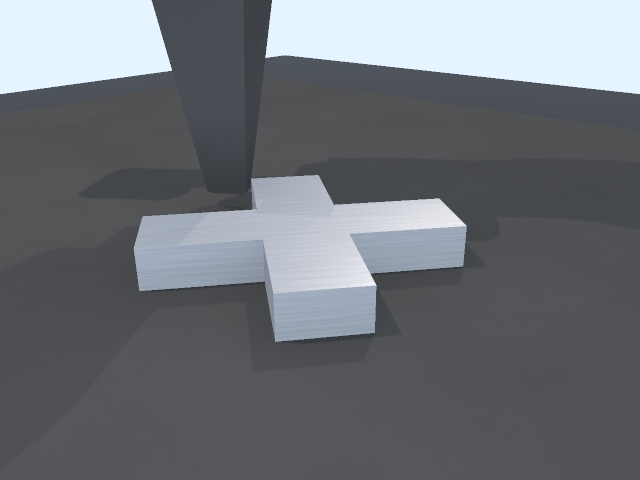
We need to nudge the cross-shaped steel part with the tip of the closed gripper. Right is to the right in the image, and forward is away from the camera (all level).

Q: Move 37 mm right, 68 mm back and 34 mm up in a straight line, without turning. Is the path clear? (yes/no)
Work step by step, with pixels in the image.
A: Path of the gripper's tip: (229, 192) to (311, 157)
Height above the table: 6 mm to 40 mm
After 6 mm, a finger hits the cross-shaped steel part at (251, 178).
Answer: no
